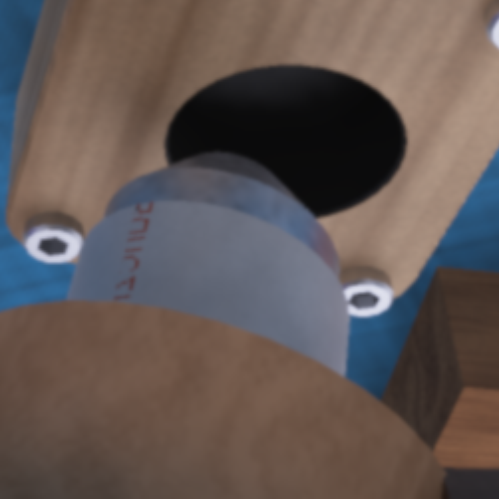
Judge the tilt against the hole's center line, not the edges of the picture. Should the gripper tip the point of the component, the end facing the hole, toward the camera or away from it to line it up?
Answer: Toward the camera
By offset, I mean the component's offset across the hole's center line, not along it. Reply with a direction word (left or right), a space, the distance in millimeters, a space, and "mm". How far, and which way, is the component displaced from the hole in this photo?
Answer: left 5.7 mm
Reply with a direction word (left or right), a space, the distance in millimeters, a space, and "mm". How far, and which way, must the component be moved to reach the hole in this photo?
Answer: right 5.7 mm
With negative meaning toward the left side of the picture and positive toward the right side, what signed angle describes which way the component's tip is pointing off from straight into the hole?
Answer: +12.0°
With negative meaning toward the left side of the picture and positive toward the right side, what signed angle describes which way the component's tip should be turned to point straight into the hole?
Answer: -12.0°
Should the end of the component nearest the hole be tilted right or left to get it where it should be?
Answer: left
